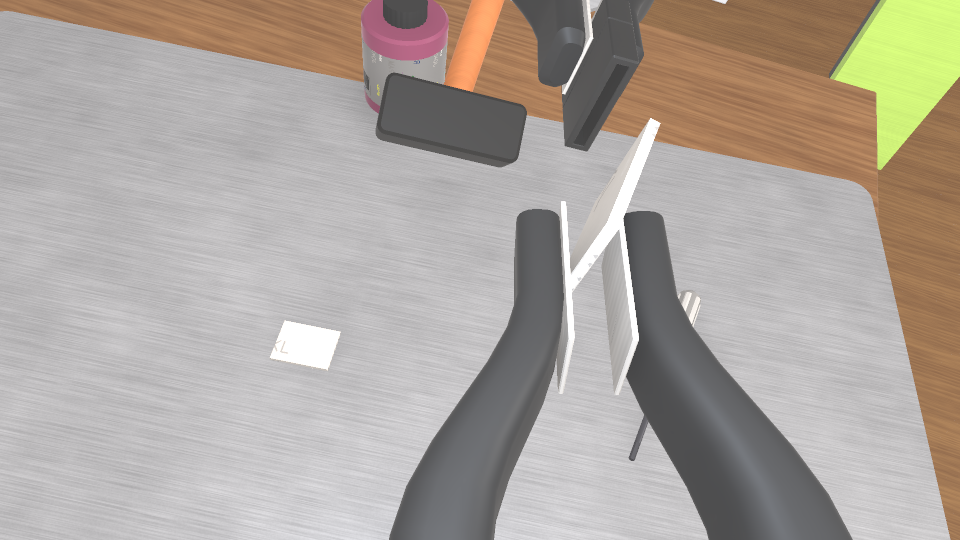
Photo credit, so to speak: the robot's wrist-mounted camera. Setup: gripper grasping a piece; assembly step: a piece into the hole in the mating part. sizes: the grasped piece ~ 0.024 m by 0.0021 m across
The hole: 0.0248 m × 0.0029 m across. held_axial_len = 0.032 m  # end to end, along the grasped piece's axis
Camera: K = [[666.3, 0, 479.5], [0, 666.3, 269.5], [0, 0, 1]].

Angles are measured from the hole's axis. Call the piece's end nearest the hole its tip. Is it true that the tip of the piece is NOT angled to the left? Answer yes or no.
yes

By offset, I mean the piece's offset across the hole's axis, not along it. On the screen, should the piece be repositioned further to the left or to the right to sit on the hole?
It should be repositioned further to the left.

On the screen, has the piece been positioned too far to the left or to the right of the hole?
It has been positioned too far to the right.

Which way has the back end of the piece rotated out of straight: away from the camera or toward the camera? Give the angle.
Toward the camera, 13.1°

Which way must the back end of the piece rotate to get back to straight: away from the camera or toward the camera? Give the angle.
Away from the camera, 13.1°

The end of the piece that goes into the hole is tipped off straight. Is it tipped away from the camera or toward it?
away

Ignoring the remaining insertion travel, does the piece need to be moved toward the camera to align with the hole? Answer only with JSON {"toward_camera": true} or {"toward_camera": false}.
{"toward_camera": false}

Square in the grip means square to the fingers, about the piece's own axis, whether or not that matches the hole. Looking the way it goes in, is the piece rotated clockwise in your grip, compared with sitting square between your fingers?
Yes
